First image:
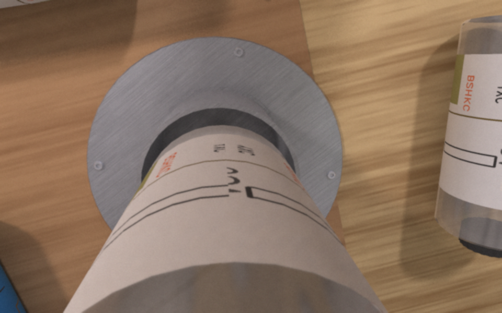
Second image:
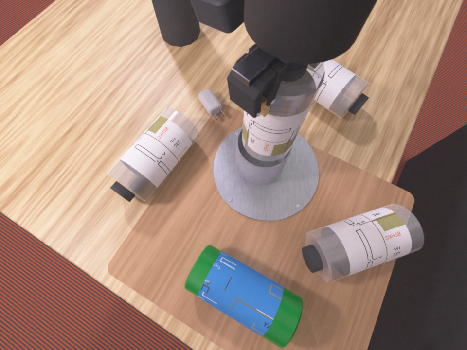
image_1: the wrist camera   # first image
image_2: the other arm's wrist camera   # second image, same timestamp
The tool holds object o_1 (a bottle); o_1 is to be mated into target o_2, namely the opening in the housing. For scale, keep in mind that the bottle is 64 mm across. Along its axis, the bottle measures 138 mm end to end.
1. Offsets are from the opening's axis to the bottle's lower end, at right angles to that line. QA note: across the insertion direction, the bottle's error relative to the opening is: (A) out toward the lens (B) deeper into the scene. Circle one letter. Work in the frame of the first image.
B
